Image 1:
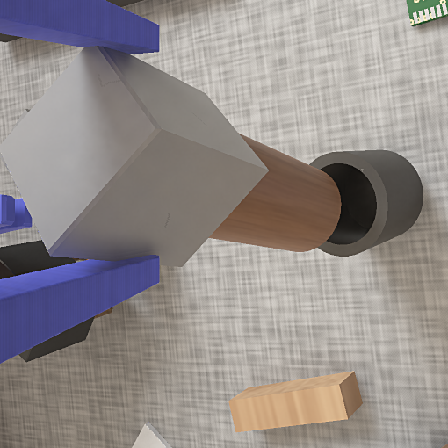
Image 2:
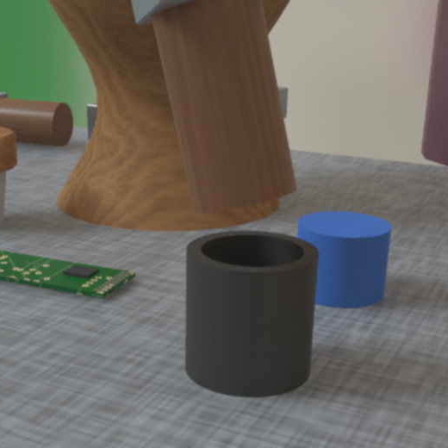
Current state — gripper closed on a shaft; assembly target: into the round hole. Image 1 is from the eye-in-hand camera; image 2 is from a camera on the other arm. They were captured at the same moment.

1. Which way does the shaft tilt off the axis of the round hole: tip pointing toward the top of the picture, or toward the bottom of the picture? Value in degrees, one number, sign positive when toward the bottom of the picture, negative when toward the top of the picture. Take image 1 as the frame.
+15

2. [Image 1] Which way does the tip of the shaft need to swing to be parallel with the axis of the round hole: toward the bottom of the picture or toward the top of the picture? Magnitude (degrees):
15 degrees up

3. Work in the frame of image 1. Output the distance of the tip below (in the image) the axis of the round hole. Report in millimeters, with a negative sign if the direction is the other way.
-0.8

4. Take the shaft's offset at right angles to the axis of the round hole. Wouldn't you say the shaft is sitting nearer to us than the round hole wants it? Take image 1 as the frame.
No

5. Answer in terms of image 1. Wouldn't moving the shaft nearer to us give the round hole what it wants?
Yes
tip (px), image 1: (303, 209)
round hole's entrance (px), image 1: (339, 203)
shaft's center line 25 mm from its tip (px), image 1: (244, 191)
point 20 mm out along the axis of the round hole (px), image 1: (301, 212)
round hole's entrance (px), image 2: (252, 249)
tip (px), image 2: (245, 199)
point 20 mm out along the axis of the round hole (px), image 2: (256, 161)
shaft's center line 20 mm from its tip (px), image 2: (226, 106)
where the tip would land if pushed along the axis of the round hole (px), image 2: (243, 254)
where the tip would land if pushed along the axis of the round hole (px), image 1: (326, 203)
